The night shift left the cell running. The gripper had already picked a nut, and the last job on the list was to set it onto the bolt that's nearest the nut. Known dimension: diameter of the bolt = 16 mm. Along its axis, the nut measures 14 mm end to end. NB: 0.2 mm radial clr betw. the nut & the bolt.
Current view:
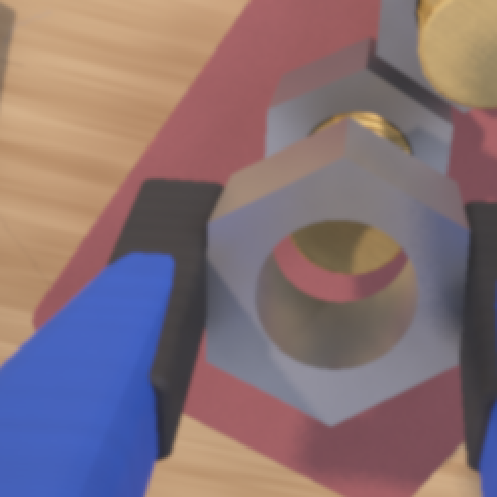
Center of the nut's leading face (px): (343, 237)
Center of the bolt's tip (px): (349, 223)

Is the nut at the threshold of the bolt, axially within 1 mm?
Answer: No
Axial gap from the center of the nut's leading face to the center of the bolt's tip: 5.4 mm
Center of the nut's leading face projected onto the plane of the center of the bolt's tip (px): (346, 213)

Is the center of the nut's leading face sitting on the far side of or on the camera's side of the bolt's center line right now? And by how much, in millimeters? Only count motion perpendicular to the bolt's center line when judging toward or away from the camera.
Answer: Camera's side, 1.4 mm

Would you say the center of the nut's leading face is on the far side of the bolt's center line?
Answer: No

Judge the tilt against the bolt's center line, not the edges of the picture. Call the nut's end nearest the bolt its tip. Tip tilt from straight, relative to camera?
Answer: 7° away from the camera.

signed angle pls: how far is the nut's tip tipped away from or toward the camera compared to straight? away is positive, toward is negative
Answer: +7°
